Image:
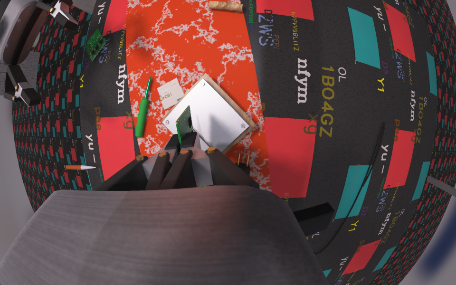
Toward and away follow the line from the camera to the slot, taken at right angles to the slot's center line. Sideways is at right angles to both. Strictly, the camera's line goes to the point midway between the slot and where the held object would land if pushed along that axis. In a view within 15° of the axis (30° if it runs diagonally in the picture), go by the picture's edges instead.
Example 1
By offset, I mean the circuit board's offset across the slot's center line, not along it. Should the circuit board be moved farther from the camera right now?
Yes

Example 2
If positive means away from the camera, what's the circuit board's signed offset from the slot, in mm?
-7 mm

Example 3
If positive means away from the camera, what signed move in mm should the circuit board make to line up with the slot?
+7 mm

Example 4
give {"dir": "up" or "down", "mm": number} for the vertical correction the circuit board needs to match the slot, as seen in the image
{"dir": "down", "mm": 7}

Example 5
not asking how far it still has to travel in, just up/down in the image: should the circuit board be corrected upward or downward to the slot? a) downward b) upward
a

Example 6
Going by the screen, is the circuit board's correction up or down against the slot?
The correction is down on the screen.

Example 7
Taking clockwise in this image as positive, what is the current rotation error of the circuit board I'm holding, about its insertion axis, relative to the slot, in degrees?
+39°

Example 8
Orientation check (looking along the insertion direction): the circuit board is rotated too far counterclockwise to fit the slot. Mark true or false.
False

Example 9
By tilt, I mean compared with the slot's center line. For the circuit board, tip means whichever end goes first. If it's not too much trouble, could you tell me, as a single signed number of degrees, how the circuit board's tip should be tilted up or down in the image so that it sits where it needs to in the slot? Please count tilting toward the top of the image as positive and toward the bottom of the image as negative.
-14°

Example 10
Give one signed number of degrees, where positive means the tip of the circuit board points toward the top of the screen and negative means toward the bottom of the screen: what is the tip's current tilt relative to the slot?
14

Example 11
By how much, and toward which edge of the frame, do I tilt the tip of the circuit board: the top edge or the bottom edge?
14° toward the bottom edge
